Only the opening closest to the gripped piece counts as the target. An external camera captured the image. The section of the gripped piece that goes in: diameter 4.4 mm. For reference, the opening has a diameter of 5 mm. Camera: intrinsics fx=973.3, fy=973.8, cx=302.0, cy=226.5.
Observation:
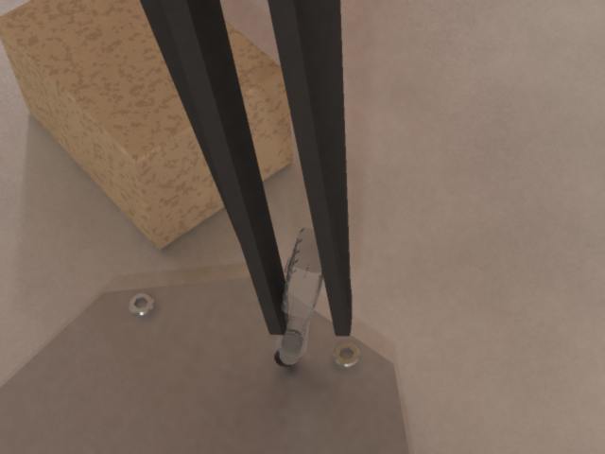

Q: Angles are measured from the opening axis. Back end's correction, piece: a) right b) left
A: b
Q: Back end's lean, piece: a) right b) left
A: a
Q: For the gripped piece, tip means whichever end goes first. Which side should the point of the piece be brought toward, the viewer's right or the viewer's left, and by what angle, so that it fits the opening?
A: The viewer's right, 8°
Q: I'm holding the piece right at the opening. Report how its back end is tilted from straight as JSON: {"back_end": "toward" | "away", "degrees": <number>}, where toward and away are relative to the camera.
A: {"back_end": "toward", "degrees": 4}
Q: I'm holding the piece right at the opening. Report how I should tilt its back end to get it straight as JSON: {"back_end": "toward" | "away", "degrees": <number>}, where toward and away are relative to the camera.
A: {"back_end": "away", "degrees": 4}
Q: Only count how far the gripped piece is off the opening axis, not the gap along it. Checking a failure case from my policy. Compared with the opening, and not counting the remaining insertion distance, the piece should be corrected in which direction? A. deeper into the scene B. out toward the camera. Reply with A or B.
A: A
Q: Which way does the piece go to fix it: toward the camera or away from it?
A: Away from the camera, 1.3 mm.
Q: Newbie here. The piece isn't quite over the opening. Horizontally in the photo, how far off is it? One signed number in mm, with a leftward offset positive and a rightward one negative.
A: -0.7 mm
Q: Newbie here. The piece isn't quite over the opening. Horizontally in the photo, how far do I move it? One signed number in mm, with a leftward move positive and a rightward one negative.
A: +0.7 mm
